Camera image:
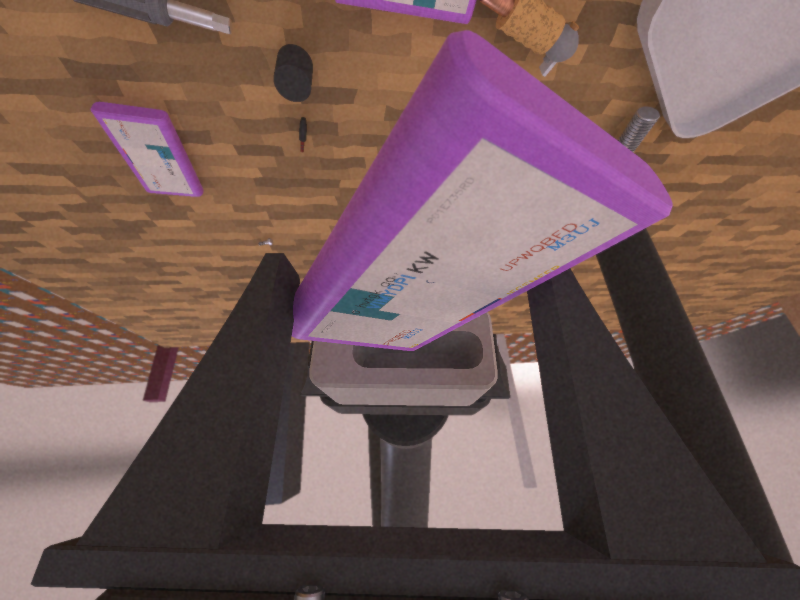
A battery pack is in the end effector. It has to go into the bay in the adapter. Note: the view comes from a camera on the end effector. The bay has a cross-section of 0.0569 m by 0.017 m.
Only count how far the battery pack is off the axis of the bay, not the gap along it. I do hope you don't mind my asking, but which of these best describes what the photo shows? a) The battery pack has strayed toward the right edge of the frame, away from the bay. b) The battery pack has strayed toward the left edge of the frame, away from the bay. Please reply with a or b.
b
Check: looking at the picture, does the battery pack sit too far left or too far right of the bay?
Too far left
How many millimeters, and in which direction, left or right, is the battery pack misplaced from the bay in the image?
22.3 mm, left
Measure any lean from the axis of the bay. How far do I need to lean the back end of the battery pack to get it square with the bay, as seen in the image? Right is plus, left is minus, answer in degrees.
-31°
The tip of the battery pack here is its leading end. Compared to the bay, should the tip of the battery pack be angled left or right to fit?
Right.
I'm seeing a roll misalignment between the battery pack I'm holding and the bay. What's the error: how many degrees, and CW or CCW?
5° CCW
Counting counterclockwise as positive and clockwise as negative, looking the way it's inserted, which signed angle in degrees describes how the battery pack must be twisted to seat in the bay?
-5°
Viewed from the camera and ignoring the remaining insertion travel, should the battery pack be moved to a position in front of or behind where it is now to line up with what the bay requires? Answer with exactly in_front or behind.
in_front
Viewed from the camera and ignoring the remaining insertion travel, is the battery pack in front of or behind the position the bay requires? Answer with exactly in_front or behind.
behind
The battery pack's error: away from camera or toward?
Away from the camera.
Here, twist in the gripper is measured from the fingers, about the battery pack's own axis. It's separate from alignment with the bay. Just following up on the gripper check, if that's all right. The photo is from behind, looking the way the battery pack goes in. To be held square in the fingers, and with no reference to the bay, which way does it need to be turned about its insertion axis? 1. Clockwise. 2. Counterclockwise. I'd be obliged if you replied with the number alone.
1
